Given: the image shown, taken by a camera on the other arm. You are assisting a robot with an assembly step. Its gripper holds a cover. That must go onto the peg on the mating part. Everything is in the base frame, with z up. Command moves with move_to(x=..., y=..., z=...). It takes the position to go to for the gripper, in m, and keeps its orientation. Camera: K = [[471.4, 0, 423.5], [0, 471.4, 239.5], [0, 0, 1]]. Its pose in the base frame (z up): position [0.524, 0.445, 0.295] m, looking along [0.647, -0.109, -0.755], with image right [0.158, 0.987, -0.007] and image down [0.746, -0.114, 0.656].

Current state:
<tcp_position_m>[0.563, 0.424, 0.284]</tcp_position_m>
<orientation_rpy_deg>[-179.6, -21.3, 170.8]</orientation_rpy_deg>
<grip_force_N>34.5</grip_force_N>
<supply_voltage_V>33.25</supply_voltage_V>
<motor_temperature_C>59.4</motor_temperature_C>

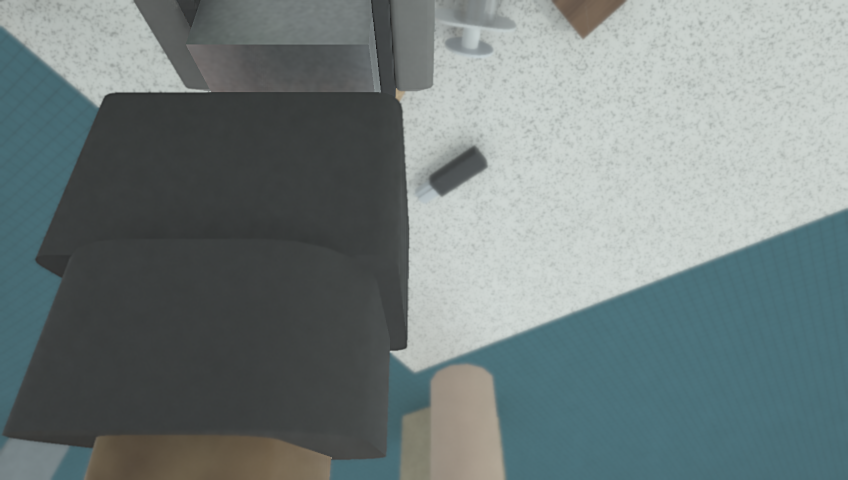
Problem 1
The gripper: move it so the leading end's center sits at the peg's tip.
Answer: move_to(x=0.559, y=0.425, z=0.275)
